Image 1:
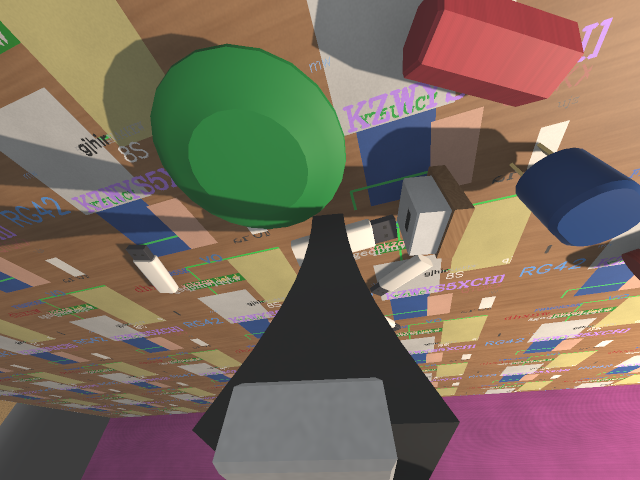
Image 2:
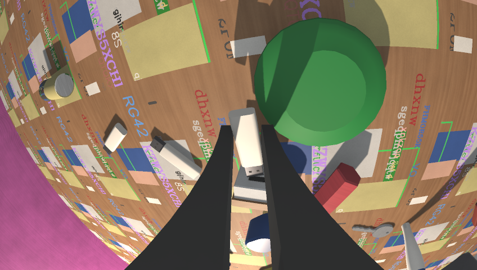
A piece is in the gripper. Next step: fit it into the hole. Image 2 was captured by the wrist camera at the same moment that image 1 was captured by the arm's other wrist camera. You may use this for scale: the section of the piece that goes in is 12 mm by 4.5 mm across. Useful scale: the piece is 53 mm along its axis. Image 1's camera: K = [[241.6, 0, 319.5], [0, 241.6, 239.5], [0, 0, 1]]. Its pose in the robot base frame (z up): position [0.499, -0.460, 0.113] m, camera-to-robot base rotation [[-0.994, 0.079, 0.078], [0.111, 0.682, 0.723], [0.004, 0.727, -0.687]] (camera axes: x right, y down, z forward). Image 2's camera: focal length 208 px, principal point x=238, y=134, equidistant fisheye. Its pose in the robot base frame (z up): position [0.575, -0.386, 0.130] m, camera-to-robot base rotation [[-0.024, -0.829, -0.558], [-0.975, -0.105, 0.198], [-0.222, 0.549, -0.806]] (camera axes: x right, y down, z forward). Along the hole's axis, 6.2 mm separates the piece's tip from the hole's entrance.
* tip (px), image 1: x=395, y=226
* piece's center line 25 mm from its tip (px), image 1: x=347, y=239
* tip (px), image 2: x=255, y=174
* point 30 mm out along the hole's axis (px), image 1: x=347, y=225
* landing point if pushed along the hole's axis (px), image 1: x=407, y=225
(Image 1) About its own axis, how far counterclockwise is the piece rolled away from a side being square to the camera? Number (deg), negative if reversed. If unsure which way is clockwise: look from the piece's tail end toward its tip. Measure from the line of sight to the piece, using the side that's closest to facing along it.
-35
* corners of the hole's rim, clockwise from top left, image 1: x=408, y=207, x=411, y=214, x=407, y=233, x=404, y=226
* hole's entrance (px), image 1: x=407, y=220
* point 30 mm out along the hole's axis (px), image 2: x=258, y=146
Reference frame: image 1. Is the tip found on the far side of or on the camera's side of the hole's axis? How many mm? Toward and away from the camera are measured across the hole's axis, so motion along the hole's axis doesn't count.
0 mm
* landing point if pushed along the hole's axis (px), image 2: x=254, y=179
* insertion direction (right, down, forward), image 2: [0.02, 0.83, 0.56]
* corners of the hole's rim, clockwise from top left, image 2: x=249, y=175, x=266, y=177, x=265, y=182, x=248, y=180
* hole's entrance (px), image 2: x=257, y=178
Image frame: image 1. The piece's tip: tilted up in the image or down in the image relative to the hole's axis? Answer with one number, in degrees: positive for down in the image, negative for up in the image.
-11
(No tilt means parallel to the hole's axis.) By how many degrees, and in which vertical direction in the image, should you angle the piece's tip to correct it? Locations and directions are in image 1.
11° down
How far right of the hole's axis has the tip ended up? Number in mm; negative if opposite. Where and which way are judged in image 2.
-2
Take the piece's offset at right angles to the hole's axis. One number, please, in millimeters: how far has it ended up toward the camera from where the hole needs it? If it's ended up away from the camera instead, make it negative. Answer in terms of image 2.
+1 mm
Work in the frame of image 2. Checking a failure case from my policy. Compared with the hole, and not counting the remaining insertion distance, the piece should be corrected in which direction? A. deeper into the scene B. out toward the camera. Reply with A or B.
A
